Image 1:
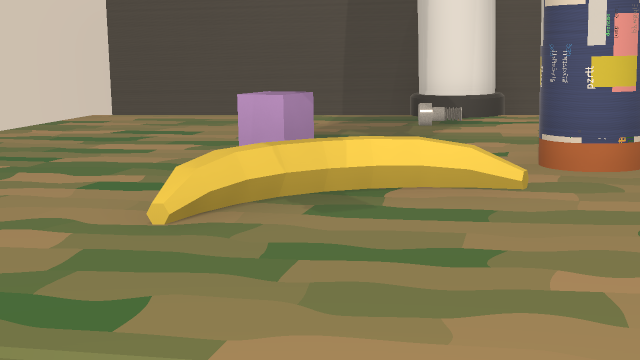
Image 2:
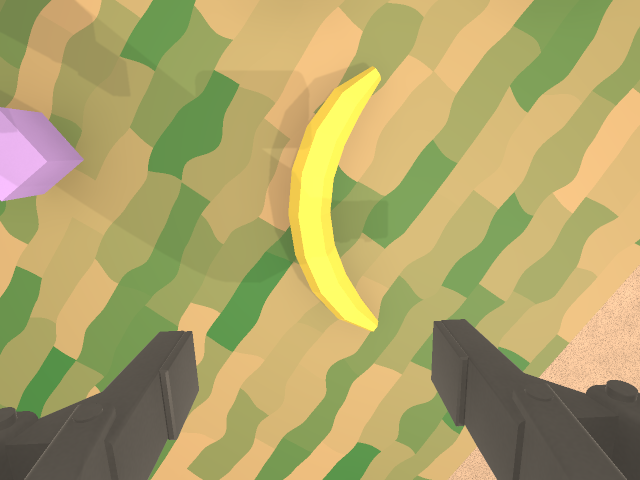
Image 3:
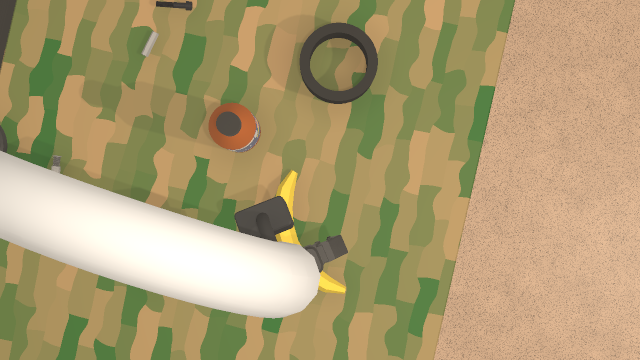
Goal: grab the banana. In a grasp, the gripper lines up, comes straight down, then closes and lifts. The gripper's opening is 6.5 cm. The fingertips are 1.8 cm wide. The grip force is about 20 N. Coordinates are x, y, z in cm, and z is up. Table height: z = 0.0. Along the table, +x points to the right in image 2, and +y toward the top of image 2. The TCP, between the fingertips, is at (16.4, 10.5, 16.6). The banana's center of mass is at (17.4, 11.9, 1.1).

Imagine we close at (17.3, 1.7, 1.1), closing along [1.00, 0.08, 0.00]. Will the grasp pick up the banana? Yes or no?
No
